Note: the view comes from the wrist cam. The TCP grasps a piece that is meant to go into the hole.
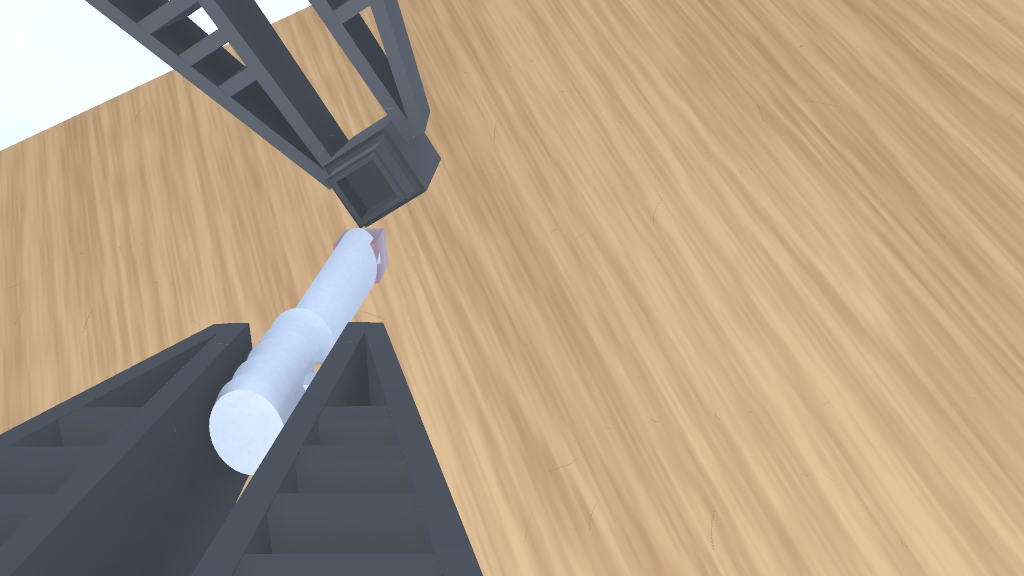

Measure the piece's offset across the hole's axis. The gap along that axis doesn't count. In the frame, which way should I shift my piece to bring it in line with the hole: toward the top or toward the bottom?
top

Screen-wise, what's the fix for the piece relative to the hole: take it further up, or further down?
Take it further up on the screen.

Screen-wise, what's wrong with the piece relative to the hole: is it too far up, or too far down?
It's too far down on the screen.

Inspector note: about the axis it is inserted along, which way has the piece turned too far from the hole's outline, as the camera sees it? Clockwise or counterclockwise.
clockwise
